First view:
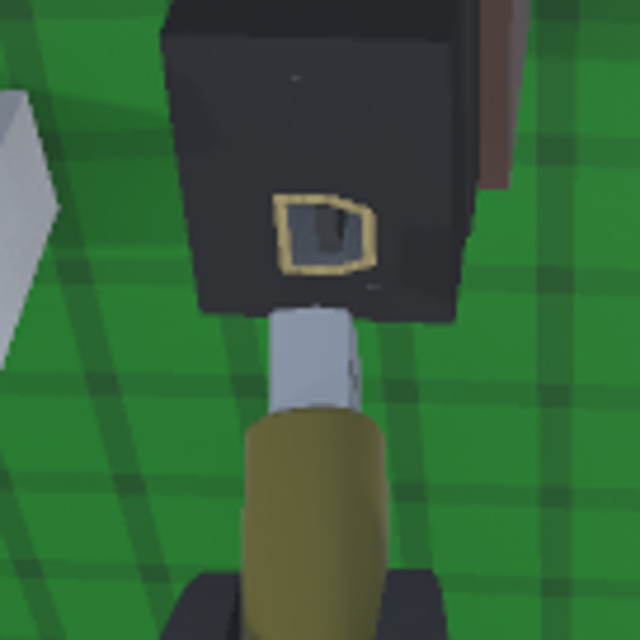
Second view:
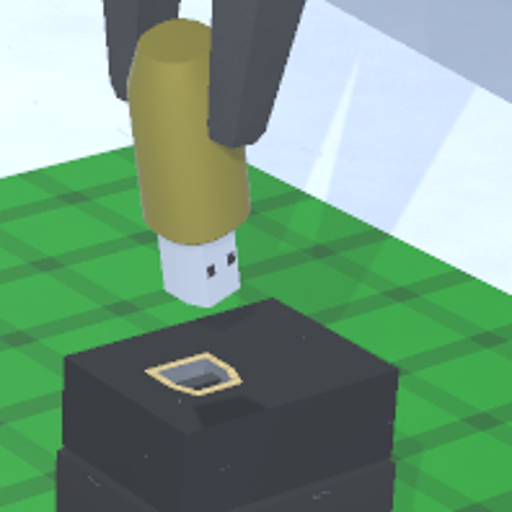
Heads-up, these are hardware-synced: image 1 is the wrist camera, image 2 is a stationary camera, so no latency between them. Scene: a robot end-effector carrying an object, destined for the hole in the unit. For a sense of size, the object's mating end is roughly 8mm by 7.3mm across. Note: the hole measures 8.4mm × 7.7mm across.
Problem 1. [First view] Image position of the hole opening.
(325, 235)
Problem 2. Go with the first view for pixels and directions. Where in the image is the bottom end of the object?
(316, 327)
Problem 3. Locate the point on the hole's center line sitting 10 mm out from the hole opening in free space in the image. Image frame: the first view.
(311, 303)
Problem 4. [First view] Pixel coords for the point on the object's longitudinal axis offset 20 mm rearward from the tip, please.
(316, 516)
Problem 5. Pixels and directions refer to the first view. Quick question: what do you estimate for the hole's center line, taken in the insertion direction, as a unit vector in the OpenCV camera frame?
[0.00, -0.79, 0.61]
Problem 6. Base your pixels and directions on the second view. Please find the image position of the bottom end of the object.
(205, 288)
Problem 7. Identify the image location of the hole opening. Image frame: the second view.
(197, 375)
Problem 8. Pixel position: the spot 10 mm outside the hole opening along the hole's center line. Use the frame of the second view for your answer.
(201, 307)
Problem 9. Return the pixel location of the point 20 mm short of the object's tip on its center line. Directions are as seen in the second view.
(191, 163)
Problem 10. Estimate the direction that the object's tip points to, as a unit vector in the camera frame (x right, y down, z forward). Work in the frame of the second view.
[0.10, 0.71, 0.70]
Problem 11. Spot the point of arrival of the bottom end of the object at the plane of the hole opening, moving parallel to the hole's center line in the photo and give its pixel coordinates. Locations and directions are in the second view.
(201, 378)
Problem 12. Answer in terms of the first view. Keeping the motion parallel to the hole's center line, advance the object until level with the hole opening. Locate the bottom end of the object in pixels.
(335, 236)
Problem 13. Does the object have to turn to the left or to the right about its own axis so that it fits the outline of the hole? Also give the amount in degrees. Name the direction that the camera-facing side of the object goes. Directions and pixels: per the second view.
5.4° left
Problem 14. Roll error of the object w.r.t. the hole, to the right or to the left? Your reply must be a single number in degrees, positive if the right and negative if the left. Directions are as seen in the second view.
5.4
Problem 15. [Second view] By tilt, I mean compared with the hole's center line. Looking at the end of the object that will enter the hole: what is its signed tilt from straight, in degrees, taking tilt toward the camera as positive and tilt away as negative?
-14.2°
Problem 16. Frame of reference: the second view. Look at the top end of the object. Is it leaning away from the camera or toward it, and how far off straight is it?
Toward the camera, 14.2 degrees
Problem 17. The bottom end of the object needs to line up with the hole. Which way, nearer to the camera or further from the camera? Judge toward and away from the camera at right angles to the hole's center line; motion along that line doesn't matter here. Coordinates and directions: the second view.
Further
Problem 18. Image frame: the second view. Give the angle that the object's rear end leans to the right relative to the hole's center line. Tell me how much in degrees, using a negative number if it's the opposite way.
-7.4
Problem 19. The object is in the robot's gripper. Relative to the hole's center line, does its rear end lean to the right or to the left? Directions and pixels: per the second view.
Left
